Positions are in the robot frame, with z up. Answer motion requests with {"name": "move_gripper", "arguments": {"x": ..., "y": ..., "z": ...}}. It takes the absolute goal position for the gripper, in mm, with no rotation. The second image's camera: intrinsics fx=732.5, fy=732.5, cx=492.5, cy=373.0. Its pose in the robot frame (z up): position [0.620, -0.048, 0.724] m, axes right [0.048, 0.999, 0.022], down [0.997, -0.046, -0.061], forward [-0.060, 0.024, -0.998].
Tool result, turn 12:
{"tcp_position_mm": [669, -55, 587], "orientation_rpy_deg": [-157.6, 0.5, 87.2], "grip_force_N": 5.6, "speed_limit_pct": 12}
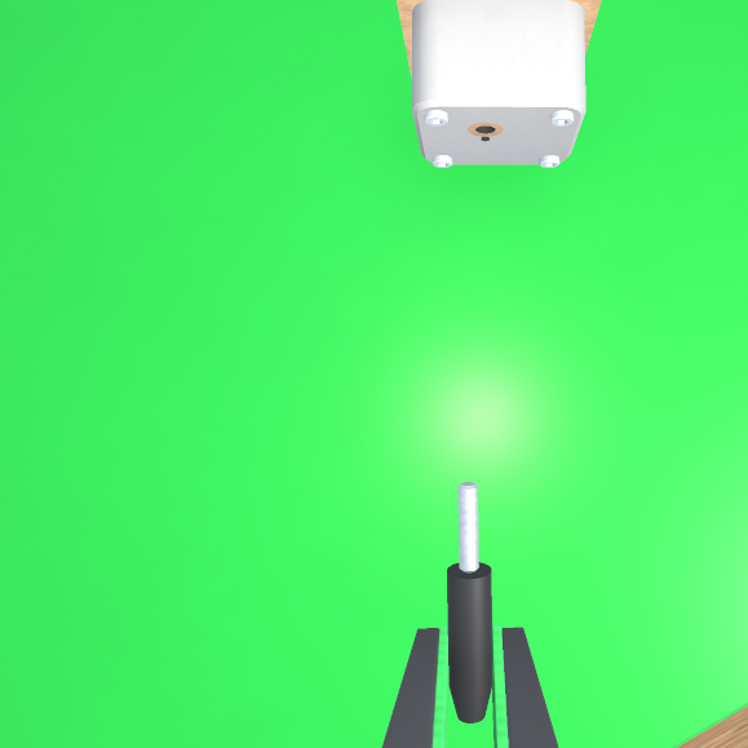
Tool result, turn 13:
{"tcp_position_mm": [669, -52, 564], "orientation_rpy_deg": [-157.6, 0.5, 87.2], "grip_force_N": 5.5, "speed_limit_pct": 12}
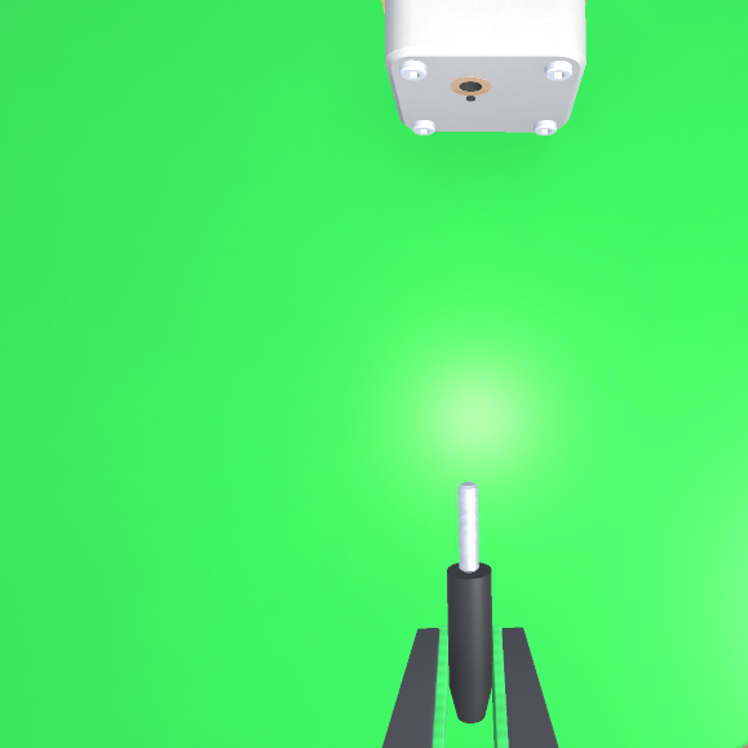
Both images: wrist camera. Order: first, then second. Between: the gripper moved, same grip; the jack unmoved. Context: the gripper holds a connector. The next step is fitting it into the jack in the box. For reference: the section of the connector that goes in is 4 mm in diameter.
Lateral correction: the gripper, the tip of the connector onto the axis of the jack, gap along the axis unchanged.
{"name": "move_gripper", "arguments": {"x": 669, "y": -51, "z": 565}}

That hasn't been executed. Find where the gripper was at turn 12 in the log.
[669, -55, 587]

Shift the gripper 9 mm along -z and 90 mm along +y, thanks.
{"name": "move_gripper", "arguments": {"x": 669, "y": 38, "z": 555}}
